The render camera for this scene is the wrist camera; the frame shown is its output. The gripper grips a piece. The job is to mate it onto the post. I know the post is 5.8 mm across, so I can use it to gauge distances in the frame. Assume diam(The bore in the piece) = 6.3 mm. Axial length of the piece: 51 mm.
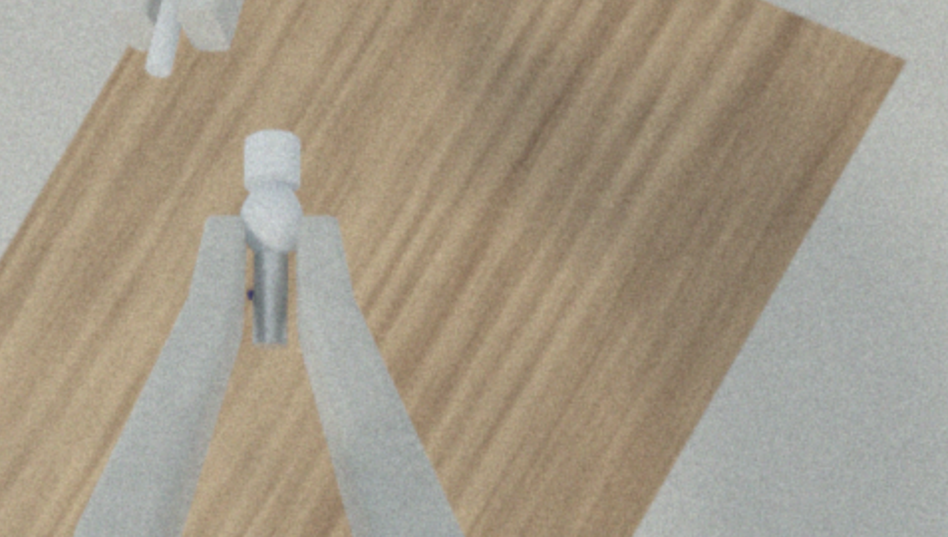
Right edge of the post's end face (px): (170, 73)
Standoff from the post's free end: 4 mm
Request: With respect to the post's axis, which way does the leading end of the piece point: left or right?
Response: Left
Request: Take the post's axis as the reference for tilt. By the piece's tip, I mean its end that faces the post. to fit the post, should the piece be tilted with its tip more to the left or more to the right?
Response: right
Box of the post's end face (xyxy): [145, 63, 170, 77]
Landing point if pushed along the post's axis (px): (275, 126)
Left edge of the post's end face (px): (145, 67)
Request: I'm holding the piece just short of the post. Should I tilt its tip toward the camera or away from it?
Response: Toward the camera.
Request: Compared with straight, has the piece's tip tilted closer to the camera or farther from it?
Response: Farther from the camera.
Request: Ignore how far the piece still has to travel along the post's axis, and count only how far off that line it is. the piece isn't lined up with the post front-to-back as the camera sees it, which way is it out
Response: back, away from the camera
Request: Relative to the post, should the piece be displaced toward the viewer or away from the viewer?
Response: Toward the viewer
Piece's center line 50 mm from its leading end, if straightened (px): (234, 339)
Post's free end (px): (157, 70)
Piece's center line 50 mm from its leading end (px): (269, 343)
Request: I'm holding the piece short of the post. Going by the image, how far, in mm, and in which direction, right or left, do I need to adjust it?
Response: 30 mm, left
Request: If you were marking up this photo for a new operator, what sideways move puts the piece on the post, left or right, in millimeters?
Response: Left, 30 mm
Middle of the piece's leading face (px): (272, 141)
